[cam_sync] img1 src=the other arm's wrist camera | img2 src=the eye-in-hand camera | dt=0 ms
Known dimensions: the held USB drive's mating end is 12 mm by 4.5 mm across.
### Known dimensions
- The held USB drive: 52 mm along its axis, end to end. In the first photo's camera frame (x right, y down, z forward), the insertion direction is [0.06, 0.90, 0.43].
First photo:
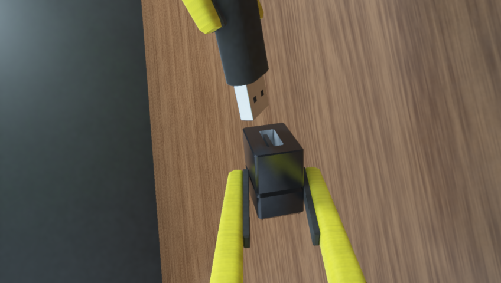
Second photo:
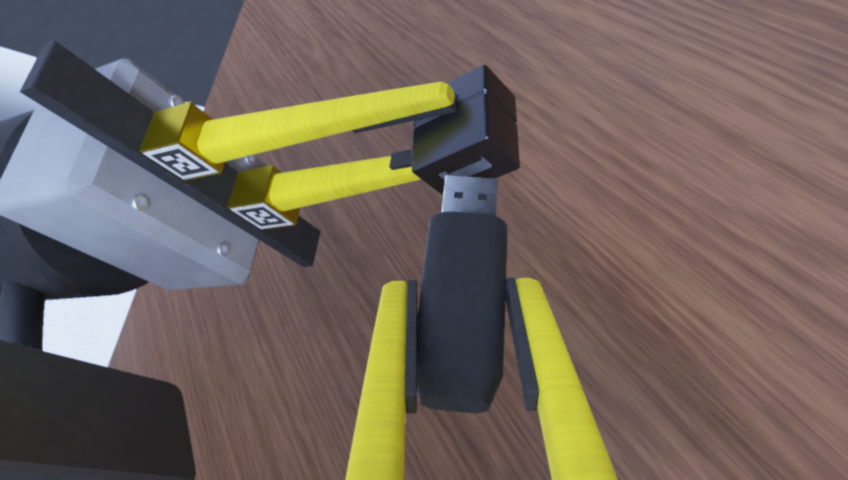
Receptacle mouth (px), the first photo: (270, 137)
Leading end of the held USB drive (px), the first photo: (255, 112)
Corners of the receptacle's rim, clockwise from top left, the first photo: (258, 131), (273, 129), (283, 144), (267, 147)
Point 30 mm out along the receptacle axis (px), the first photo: (266, 42)
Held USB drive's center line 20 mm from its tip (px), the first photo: (243, 51)
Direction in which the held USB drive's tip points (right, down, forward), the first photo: [0.19, 0.88, 0.44]
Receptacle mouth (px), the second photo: (465, 170)
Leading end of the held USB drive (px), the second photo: (471, 182)
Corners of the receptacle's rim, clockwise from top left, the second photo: (437, 174), (481, 155), (493, 166), (450, 184)
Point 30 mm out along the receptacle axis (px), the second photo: (466, 282)
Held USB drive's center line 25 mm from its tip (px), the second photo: (464, 276)
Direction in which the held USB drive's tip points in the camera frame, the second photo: [0.10, -0.82, 0.57]
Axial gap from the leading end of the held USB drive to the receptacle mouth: 7.5 mm
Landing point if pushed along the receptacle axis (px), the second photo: (471, 156)
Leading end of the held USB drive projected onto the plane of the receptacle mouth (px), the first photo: (256, 134)
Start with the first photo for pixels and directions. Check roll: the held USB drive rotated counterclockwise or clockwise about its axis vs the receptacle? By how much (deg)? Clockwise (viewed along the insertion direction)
37° clockwise
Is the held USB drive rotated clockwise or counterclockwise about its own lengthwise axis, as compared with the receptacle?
Clockwise
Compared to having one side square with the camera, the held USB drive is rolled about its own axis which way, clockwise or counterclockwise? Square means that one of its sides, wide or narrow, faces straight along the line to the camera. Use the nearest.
Clockwise
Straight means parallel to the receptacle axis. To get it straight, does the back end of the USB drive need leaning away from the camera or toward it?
Away from the camera
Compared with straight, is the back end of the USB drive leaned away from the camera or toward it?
Toward the camera
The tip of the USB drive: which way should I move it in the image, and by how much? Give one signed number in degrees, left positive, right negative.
7°
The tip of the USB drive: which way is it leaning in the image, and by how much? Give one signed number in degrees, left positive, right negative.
-7°
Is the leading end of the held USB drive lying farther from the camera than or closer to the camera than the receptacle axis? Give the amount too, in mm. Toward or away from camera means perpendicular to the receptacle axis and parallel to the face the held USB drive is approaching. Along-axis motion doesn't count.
3.4 mm farther
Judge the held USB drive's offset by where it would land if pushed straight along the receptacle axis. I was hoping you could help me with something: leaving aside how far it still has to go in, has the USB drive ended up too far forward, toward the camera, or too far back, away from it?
back
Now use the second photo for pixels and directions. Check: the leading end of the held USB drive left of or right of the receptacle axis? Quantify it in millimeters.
1.4 mm right
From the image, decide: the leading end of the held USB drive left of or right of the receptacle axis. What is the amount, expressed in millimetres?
1.4 mm right
